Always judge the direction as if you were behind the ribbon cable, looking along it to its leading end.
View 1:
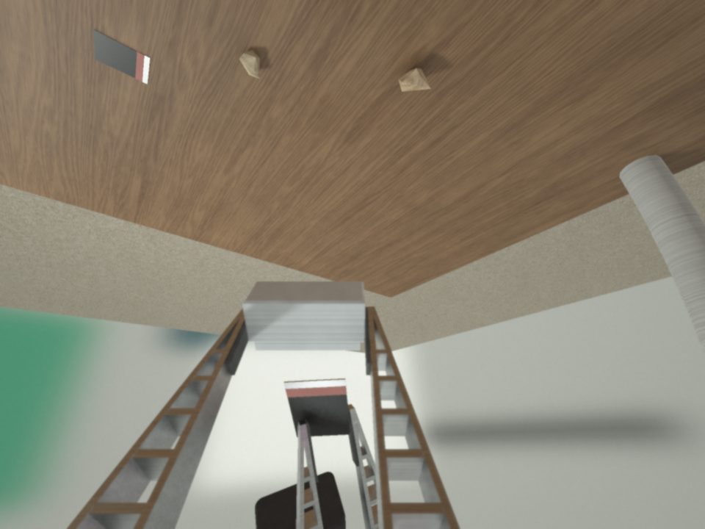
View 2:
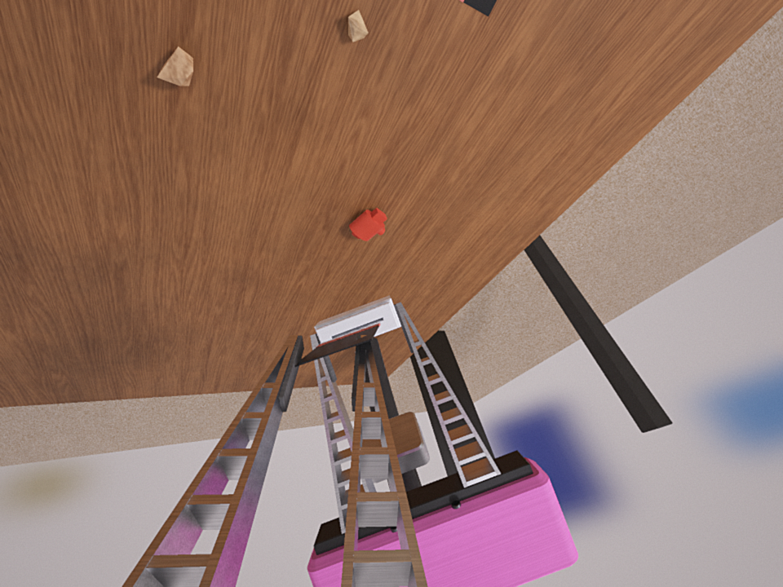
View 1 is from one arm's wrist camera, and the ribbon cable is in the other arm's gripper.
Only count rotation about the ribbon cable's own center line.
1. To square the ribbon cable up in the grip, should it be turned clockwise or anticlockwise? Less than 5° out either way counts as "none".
Clockwise
